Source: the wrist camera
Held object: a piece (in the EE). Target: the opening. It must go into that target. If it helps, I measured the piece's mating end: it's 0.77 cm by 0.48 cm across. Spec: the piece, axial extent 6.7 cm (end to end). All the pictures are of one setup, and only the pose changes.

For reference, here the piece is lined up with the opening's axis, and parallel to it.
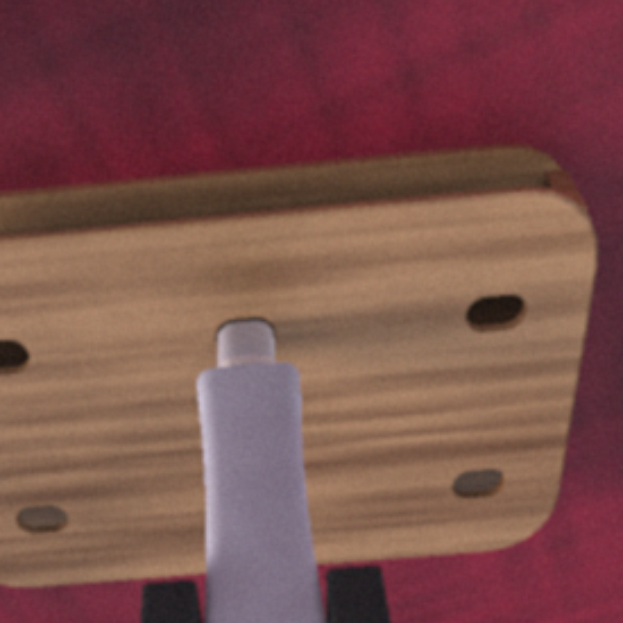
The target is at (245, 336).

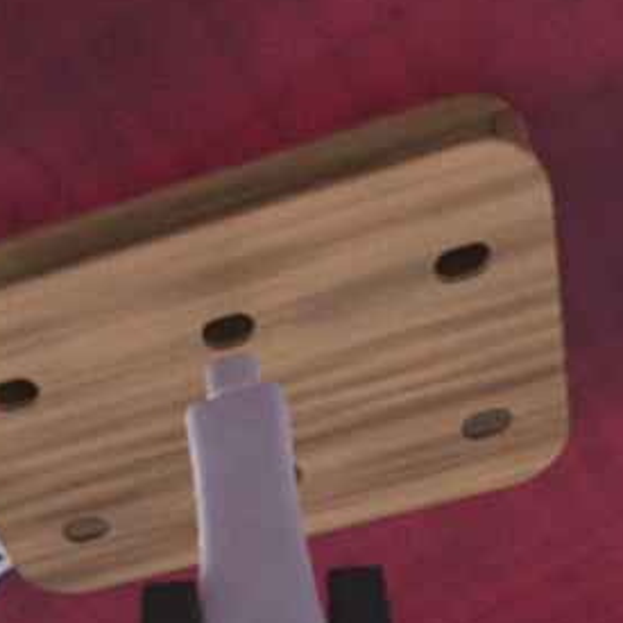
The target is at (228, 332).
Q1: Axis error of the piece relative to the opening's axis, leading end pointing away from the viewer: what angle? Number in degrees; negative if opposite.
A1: 8

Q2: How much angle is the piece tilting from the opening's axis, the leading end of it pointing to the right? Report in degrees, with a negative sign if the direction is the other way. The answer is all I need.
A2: -1

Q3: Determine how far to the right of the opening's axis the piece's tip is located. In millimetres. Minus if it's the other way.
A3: 0

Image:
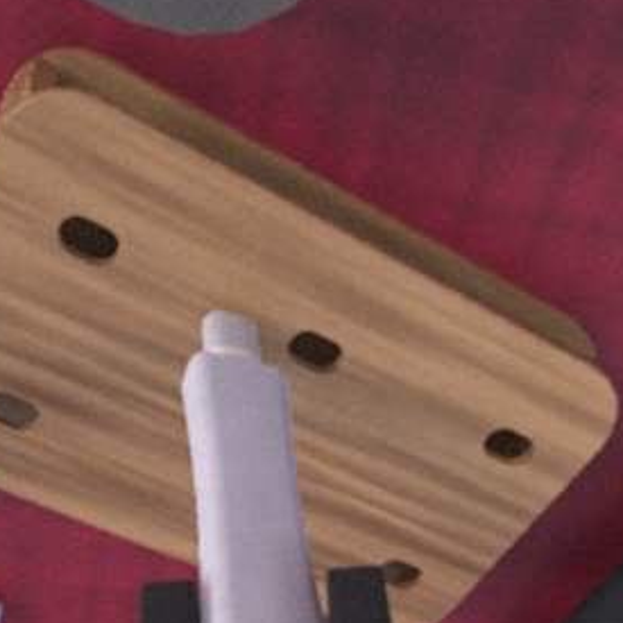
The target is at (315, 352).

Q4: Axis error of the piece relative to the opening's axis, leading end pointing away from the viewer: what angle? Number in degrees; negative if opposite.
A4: -2

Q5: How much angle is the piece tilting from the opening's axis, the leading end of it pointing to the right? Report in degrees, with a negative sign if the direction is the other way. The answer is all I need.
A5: -2

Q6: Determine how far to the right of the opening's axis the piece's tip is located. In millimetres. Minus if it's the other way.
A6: -12

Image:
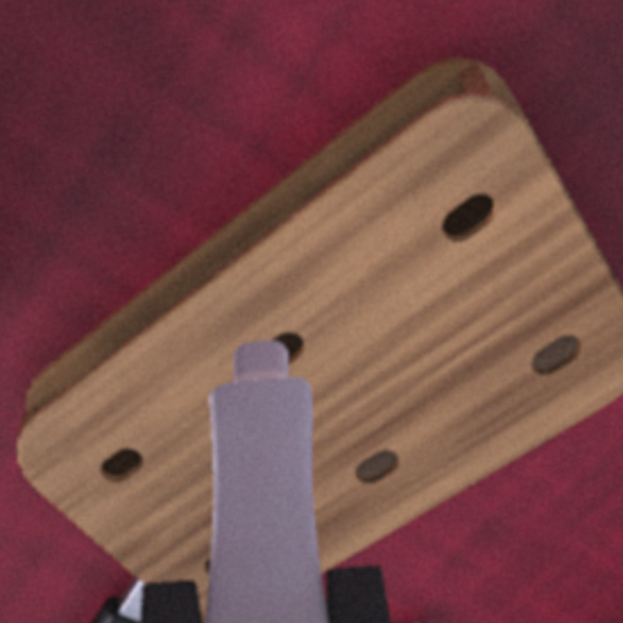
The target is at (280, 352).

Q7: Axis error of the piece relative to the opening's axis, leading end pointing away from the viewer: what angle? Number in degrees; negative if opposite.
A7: 3

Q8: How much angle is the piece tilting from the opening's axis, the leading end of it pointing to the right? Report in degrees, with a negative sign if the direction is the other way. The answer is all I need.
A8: 1

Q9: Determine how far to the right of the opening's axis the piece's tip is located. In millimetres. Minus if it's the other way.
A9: -3
